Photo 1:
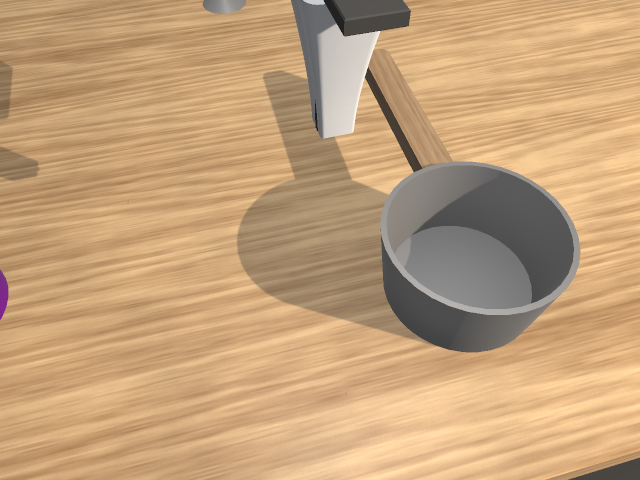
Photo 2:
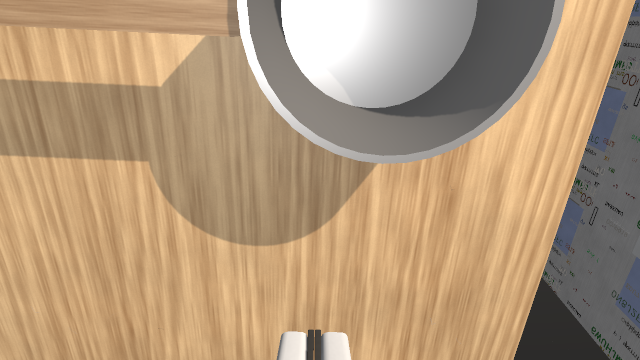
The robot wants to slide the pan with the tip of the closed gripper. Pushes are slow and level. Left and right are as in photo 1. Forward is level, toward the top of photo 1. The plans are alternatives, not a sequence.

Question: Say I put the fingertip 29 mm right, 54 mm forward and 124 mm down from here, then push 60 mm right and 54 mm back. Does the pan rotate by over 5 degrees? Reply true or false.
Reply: false

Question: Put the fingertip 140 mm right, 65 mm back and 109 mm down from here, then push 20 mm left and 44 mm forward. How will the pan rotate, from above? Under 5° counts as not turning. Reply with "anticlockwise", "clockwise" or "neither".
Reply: anticlockwise

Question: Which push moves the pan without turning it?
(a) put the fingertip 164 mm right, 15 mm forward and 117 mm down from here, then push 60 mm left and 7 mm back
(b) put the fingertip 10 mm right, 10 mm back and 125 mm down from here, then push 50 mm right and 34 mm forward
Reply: (a)
